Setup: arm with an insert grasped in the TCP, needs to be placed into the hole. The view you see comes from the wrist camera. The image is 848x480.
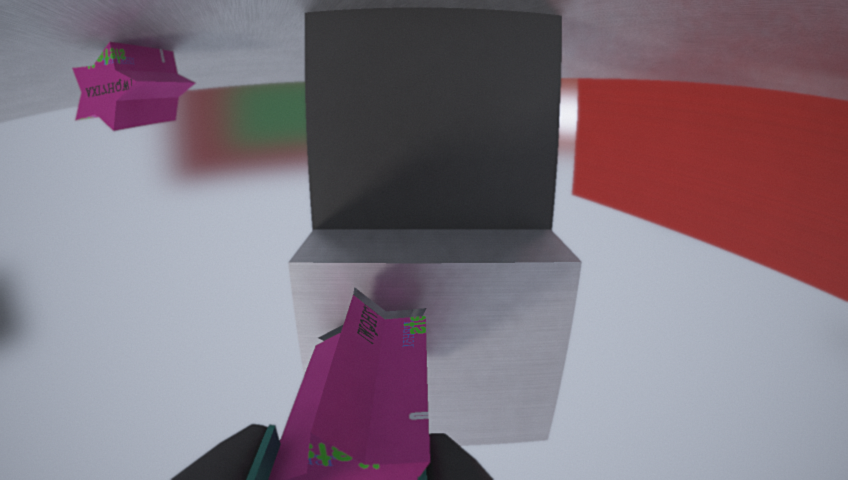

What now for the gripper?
It's lined up and straight, so push it straight in.
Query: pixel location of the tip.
[375, 347]
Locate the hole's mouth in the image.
[376, 339]
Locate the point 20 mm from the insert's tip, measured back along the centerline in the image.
[368, 393]
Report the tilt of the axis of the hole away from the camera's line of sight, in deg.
32°
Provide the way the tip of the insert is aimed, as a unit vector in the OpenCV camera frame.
[0.00, -0.31, 0.95]
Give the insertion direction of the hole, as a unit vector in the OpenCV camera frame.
[0.00, -0.31, 0.95]
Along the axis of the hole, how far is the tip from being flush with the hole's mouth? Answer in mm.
3.9 mm
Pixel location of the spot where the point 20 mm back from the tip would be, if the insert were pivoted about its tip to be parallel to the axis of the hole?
[368, 393]
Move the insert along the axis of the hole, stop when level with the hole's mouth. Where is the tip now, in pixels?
[376, 339]
